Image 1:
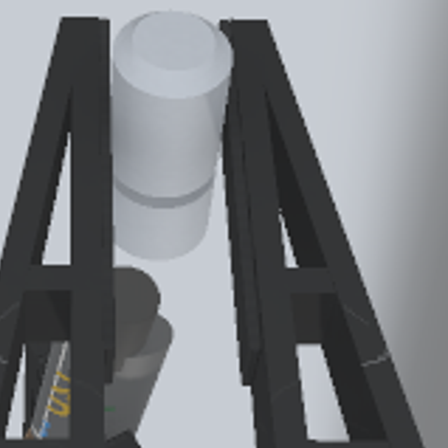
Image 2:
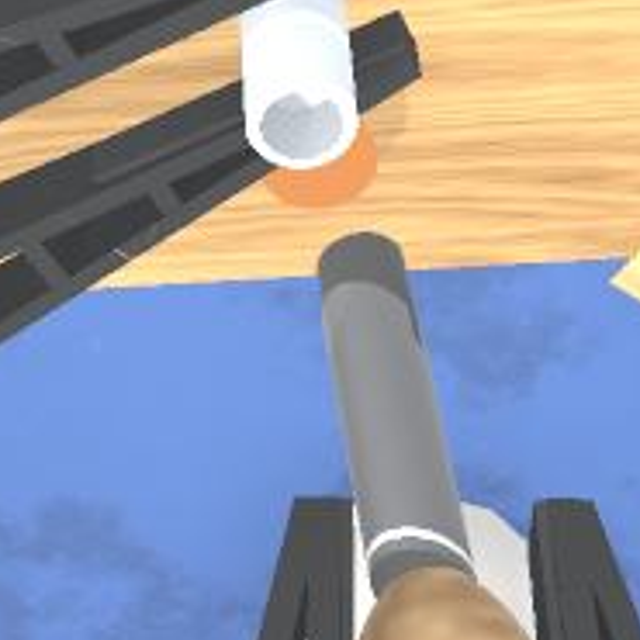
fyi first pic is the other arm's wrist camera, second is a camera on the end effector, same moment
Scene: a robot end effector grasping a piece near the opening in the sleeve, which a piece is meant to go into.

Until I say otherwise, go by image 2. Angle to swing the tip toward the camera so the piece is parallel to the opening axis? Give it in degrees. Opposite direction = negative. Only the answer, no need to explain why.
-6
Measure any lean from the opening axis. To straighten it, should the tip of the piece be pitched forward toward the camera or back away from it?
The tip should be pitched back away from the camera.
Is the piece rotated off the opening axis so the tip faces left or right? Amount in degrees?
left, 4°
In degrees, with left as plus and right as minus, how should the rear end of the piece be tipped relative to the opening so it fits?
+4°
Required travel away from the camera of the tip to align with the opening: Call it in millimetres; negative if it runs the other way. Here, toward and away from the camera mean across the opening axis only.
-0.3
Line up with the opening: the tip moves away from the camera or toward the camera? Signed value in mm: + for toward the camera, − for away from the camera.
0.3
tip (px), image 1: (127, 293)
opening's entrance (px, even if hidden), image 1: (155, 219)
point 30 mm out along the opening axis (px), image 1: (138, 385)
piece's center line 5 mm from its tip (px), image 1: (119, 318)
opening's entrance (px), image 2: (301, 126)
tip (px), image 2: (359, 261)
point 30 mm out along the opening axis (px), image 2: (321, 376)
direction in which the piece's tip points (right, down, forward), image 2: [-0.16, -0.83, 0.54]
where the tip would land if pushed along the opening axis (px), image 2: (345, 125)
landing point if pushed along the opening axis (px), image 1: (136, 190)
